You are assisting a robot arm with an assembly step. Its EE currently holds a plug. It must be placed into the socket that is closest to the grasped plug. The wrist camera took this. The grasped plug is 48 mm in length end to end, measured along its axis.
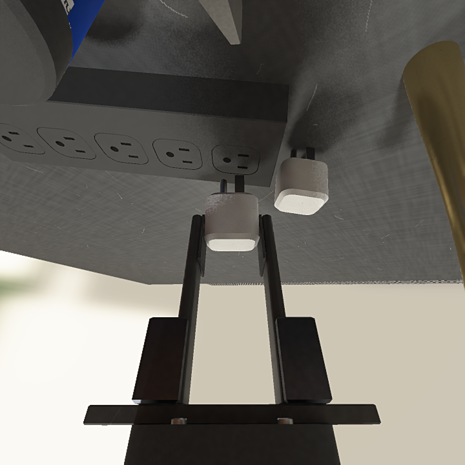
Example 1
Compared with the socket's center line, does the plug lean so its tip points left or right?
Left
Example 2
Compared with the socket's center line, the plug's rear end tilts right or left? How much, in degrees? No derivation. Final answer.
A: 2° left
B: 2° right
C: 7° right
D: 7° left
C
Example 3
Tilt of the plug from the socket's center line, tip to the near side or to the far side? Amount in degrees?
Near side, 1°
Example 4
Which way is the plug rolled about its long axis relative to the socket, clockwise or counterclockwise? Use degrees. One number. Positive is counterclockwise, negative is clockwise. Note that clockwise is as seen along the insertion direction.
0
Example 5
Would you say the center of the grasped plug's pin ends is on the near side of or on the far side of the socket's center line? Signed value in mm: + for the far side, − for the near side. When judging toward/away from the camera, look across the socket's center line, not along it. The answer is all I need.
+9
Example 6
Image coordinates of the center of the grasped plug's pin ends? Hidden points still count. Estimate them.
(231, 180)
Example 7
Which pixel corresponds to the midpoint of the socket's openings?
(235, 160)
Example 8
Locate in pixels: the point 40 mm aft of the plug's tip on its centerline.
(231, 234)
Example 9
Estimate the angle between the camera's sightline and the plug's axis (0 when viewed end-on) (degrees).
58°
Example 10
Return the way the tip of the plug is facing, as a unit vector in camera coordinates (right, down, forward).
[0.00, -0.94, 0.34]
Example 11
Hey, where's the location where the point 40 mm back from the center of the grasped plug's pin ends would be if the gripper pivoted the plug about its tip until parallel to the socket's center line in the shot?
(224, 233)
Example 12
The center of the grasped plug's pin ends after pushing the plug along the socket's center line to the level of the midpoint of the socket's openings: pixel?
(233, 169)
